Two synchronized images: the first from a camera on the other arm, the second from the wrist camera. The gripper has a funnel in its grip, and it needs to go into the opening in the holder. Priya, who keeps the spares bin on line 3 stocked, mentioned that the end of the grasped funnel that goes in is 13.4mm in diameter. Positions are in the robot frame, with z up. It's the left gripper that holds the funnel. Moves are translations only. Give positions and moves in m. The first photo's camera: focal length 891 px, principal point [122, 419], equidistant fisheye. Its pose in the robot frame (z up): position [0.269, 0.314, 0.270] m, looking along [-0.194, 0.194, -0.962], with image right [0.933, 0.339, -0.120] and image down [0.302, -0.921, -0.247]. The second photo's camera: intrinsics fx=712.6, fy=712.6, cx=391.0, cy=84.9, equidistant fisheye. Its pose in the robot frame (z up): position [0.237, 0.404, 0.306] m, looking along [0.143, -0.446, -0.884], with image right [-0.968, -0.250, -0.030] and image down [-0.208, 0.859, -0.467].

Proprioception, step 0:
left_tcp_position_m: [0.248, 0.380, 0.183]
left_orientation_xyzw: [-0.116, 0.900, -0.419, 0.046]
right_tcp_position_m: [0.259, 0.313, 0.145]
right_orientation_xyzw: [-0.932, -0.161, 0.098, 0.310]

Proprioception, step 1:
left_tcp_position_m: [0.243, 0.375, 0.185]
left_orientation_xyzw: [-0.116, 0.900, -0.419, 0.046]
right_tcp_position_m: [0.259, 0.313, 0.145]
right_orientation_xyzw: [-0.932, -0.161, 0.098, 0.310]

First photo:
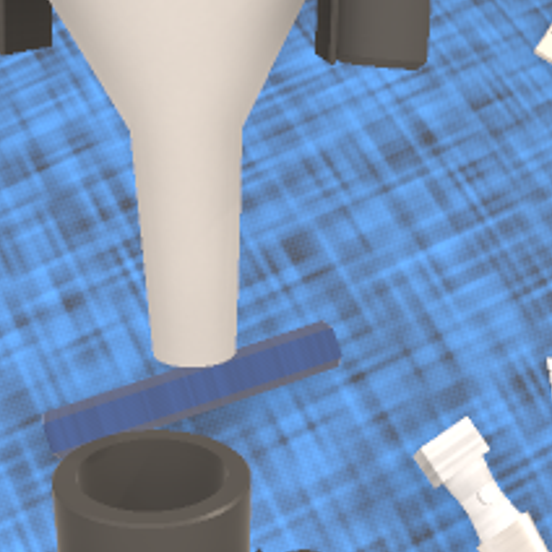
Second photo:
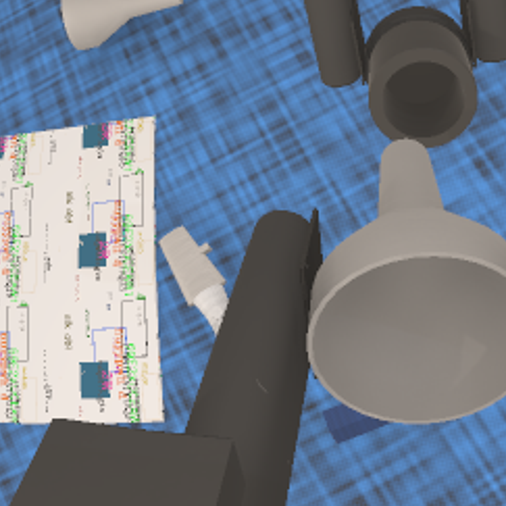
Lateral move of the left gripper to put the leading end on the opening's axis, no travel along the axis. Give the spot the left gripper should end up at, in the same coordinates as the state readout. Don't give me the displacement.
[0.240, 0.368, 0.191]
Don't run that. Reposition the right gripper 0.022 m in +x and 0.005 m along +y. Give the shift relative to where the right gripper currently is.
[0.022, 0.005, 0.000]
